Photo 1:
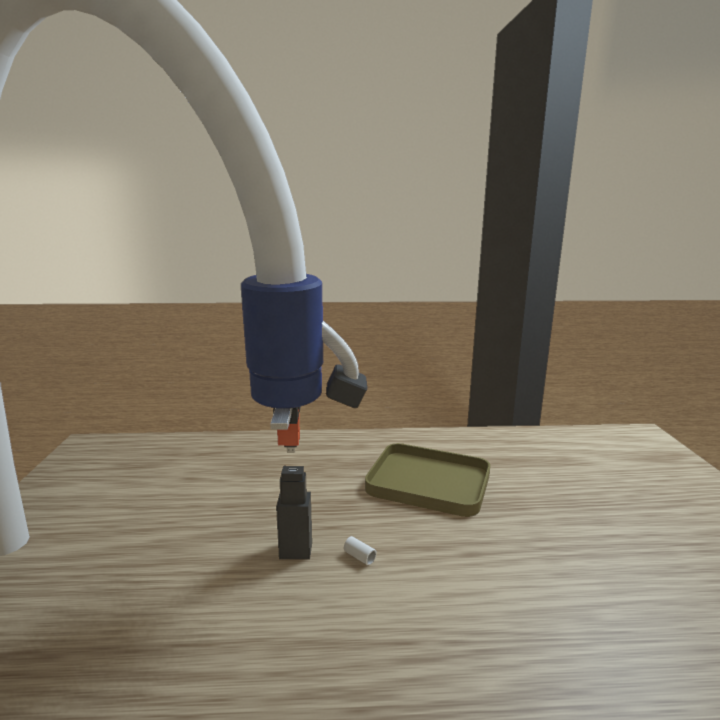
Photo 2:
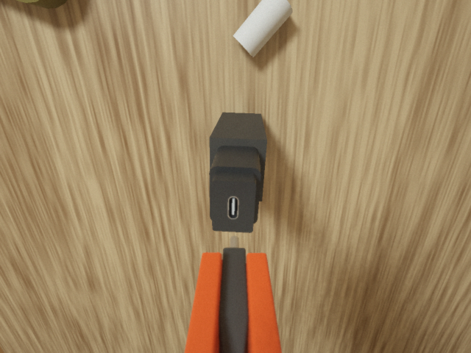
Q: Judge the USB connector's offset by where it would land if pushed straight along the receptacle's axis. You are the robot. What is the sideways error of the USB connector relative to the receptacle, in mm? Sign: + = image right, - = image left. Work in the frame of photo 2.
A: +1.5 mm

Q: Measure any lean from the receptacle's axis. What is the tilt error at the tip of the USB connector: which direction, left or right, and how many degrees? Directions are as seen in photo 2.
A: Left, 3°

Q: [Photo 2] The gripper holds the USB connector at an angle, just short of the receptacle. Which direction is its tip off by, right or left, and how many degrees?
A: Left, 3 degrees
